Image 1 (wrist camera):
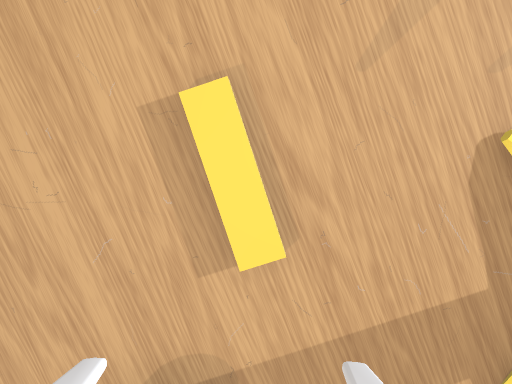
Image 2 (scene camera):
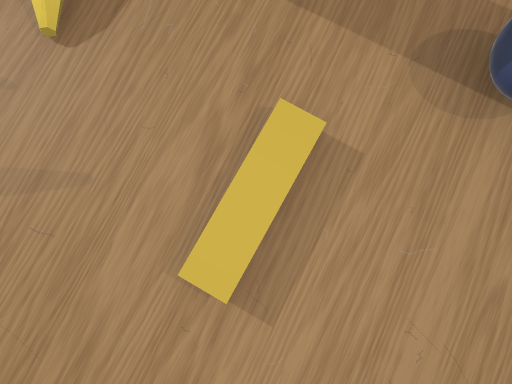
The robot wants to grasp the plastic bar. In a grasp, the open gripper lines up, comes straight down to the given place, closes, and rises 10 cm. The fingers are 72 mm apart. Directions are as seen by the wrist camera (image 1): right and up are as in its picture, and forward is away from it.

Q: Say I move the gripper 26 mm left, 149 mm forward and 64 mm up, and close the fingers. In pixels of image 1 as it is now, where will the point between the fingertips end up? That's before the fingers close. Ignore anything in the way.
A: (201, 175)

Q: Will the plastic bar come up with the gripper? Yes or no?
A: No
